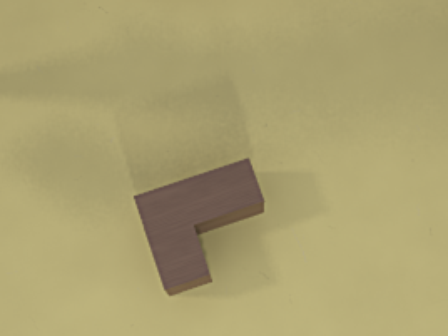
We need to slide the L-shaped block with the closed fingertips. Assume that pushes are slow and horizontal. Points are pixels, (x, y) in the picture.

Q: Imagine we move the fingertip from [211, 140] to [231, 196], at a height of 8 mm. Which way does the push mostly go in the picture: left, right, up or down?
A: down

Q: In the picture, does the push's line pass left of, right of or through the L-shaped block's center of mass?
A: Right of it

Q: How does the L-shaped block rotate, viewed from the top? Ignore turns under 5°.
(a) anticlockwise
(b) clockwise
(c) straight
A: b
